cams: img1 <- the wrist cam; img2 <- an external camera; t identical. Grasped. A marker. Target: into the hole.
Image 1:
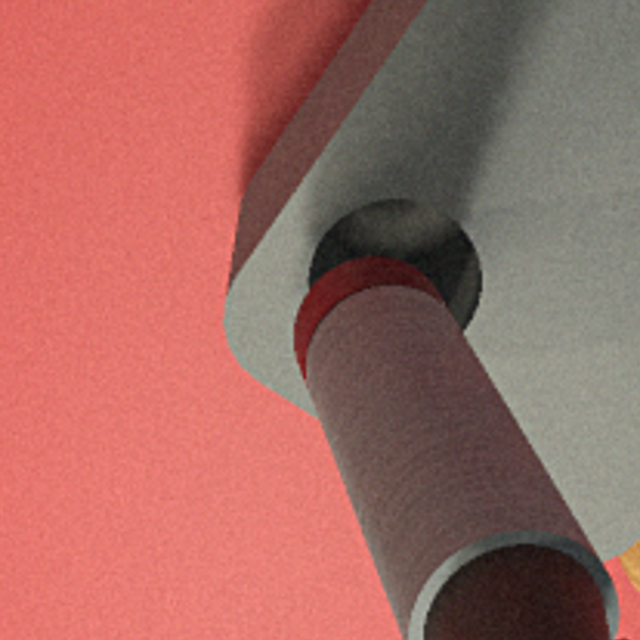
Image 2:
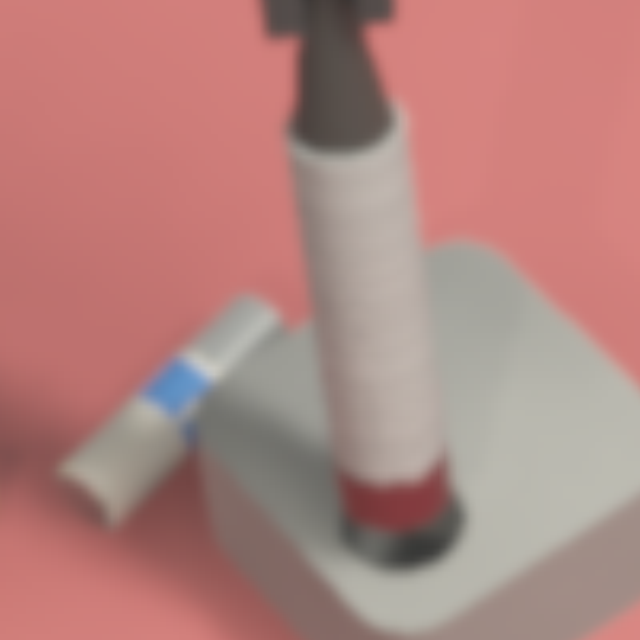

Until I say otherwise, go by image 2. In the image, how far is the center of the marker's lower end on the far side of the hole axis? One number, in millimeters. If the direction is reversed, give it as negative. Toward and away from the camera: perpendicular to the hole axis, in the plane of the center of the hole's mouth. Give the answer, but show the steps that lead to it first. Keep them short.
Image 2: leading end at (396, 495), hole at (401, 520)
Image 1: leading end at (369, 331), hole at (395, 284)
Let g be the gap along the axis, d the offset away from image 2's camera, and s the offset to the right in image 2
s ≈ -0.3 mm
In image 2 it looks 4.0 mm out along the axis: 0.59 g + 0.81 d = 4.0
In image 1 it looks -3.1 mm across the axis (right is positive): 0.92 d + 0.39 s = -3.1
Solving: g = 11.2 mm, d = -3.2 mm
Answer: -3.2
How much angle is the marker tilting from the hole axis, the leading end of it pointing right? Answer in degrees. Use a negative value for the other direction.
+1
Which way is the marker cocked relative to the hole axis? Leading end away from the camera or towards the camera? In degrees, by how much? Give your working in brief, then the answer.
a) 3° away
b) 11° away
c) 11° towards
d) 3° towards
Leading end at (396, 495)
50 mm back along its center line: (363, 260)
If it were straight, that would be at (373, 304)
The difference has a component of 48.2 px away from the camera
At about 4.98 px/mm, that's 48.2 / 4.98 = 9.7 mm
Its back end leans asin(9.7 / 50) = 11° that way, so its leading end points towards the camera
Answer: c
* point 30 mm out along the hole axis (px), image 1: (395, 394)
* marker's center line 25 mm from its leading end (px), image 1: (406, 408)
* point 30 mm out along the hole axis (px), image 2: (388, 411)
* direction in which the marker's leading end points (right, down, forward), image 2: [0.13, 0.77, 0.62]
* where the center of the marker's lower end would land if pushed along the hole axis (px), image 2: (401, 536)
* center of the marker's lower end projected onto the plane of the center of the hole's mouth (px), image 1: (370, 292)
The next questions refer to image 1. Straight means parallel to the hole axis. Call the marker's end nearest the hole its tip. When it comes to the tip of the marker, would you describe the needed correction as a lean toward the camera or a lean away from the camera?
Toward
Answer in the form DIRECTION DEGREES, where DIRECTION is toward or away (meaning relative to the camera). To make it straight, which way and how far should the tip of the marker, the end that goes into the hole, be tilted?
toward 5
